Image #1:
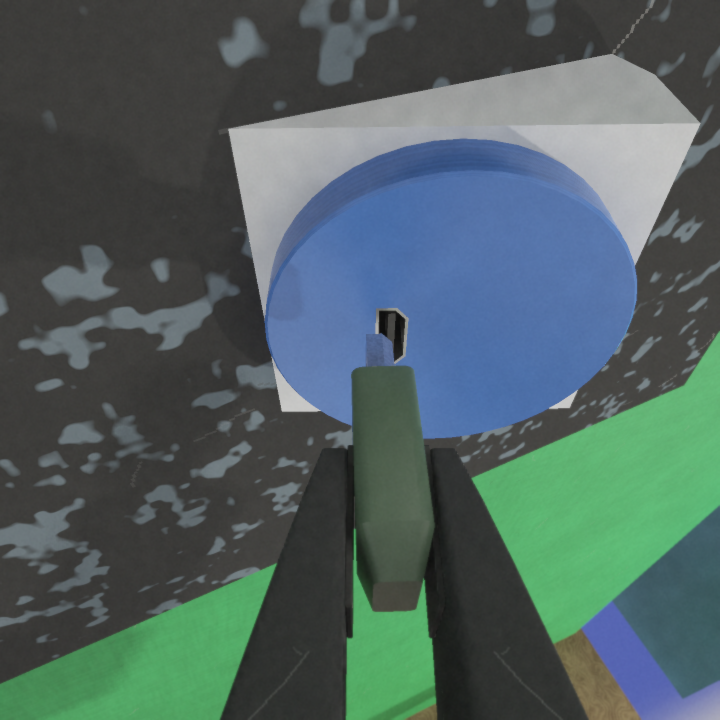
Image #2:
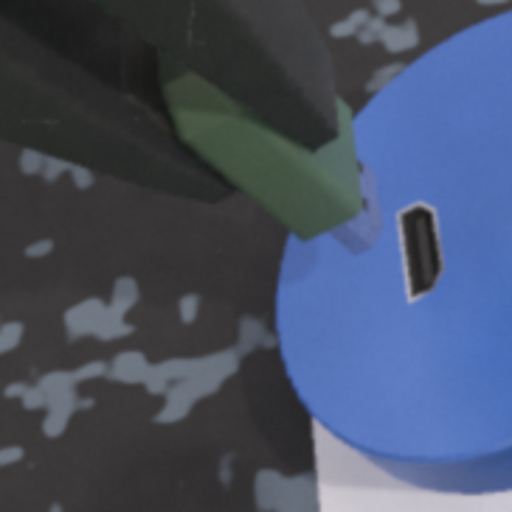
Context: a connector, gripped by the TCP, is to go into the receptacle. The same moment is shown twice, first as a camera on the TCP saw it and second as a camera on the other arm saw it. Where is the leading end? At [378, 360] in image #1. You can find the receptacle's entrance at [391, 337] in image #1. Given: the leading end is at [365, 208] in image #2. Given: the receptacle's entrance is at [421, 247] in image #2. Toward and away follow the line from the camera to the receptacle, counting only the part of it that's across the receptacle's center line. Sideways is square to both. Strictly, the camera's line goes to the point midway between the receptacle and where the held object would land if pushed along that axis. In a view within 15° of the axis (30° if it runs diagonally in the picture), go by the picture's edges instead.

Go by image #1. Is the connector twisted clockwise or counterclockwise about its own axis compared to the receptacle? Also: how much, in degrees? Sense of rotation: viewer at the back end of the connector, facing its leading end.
clockwise, 0.4°
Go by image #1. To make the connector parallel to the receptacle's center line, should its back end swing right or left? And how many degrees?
left, 1.4°
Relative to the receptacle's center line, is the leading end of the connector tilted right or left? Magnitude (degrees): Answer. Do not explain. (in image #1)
left, 1.4°
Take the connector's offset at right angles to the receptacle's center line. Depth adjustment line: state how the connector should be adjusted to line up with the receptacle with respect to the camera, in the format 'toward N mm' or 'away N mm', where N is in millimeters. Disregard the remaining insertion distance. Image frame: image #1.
away 3.2 mm
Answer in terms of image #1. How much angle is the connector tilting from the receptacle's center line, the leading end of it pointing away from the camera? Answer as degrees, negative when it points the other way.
-1.0
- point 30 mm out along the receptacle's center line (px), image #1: [400, 476]
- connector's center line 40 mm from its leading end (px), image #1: [395, 592]
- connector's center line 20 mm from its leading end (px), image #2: [278, 130]
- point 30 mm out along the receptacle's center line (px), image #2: [287, 132]
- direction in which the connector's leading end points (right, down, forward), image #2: [0.49, 0.54, 0.68]
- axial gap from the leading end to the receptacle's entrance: 8.4 mm
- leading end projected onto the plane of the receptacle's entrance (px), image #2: [401, 239]
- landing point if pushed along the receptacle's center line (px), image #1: [376, 326]
